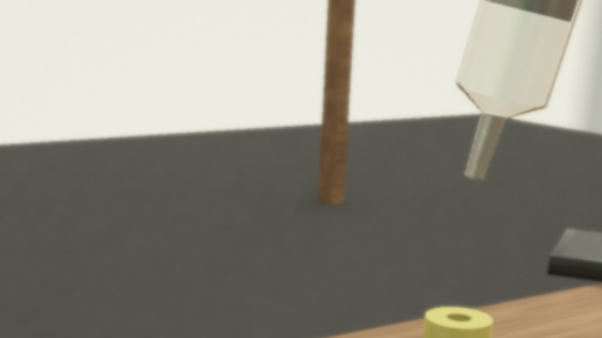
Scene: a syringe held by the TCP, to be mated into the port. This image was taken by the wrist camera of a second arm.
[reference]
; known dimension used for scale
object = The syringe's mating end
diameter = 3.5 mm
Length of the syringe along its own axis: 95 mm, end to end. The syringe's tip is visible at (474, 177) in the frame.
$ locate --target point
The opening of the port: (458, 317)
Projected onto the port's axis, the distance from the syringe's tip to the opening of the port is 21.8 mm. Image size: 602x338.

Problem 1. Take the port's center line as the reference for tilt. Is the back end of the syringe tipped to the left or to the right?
right
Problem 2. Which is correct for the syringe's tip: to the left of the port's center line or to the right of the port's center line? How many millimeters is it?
0.1 mm right
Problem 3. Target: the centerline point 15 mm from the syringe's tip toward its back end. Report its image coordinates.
(506, 75)
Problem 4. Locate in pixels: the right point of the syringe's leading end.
(483, 179)
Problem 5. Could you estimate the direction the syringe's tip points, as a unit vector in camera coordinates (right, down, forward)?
[-0.23, 0.90, 0.37]
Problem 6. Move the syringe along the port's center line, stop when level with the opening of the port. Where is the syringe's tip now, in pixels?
(459, 317)
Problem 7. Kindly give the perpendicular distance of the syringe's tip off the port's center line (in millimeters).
0.2
